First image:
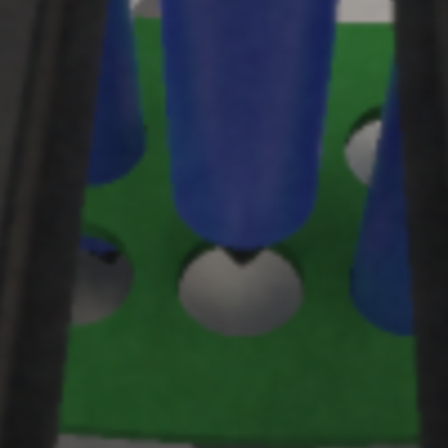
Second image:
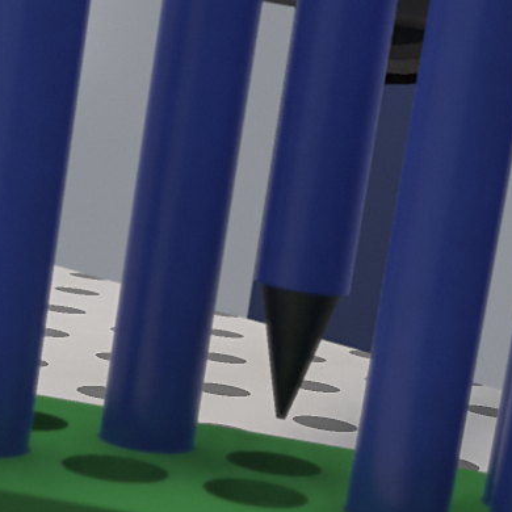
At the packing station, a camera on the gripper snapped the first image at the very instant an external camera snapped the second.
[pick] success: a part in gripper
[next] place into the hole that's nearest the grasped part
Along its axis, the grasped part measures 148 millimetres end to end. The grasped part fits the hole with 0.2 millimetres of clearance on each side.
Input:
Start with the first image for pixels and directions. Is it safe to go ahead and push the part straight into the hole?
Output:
Yes. It's lined up and straight, so push it straight in.
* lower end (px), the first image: x=242, y=261
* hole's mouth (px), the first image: x=240, y=282
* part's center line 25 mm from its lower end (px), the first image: x=244, y=169
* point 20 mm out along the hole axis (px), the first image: x=242, y=217
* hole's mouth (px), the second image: x=273, y=463
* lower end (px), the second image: x=280, y=418
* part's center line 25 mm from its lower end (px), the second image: x=306, y=257
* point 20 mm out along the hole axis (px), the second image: x=294, y=336
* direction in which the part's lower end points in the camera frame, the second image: [-0.17, 0.98, 0.13]
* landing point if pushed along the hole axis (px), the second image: x=273, y=463
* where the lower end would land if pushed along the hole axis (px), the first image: x=241, y=283
